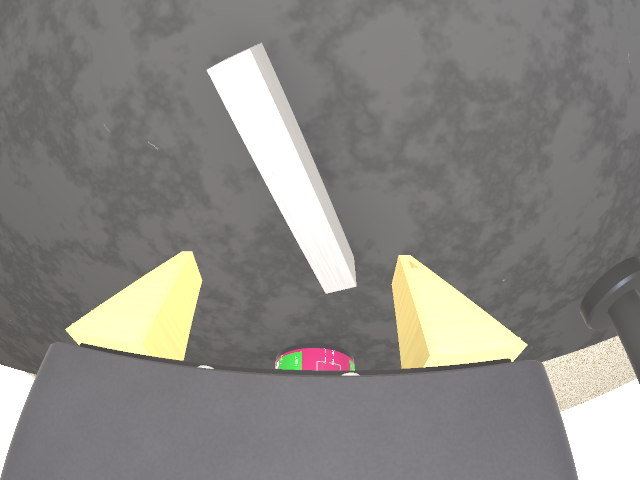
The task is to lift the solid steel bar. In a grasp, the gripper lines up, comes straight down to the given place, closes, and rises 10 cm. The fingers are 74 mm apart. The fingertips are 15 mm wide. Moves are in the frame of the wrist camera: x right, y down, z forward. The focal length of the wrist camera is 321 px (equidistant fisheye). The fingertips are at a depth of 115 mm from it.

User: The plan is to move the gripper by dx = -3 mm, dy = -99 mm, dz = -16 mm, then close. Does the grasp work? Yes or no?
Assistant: No

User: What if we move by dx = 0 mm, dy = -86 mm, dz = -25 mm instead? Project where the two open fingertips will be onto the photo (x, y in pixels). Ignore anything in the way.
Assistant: (189, 27) and (400, 21)

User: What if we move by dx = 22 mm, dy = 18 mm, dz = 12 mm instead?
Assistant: (258, 308) and (436, 308)

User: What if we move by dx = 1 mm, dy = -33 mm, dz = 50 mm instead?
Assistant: (234, 196) and (375, 197)

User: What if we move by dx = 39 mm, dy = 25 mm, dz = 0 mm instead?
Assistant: (298, 335) and (482, 330)
